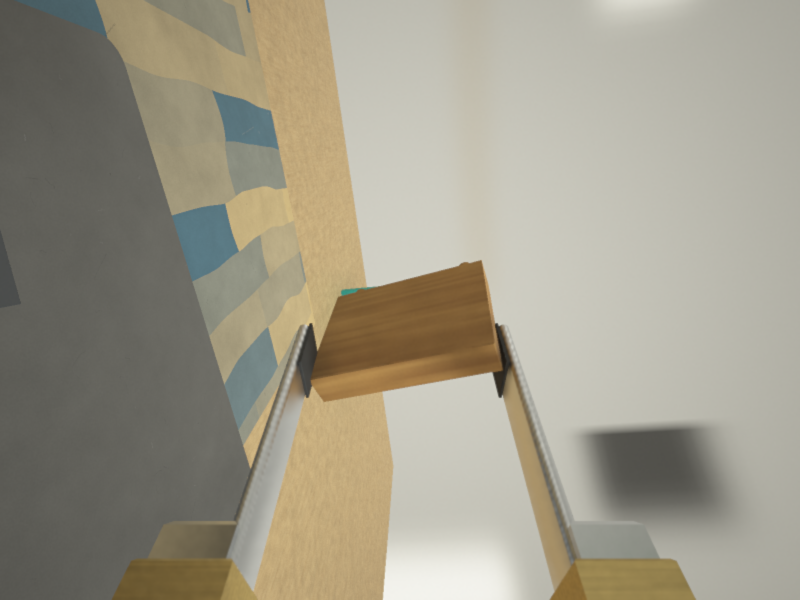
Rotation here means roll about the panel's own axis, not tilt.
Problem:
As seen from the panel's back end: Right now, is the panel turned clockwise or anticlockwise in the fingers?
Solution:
anticlockwise
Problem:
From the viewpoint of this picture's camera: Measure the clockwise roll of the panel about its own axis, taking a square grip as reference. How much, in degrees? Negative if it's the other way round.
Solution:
-20
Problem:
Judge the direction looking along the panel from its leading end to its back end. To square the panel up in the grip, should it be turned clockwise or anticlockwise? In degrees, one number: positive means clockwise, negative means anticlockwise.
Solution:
-20
